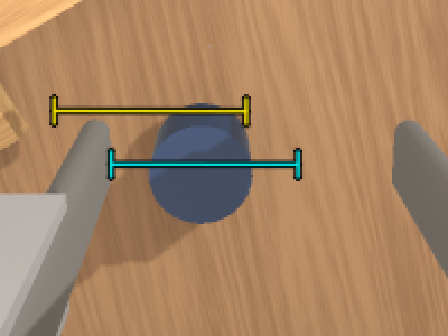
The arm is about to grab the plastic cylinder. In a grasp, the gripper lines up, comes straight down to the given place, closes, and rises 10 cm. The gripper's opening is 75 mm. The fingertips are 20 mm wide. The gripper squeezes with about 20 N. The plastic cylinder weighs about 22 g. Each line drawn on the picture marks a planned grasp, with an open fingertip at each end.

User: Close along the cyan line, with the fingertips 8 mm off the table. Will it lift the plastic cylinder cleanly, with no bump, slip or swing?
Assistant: Yes.
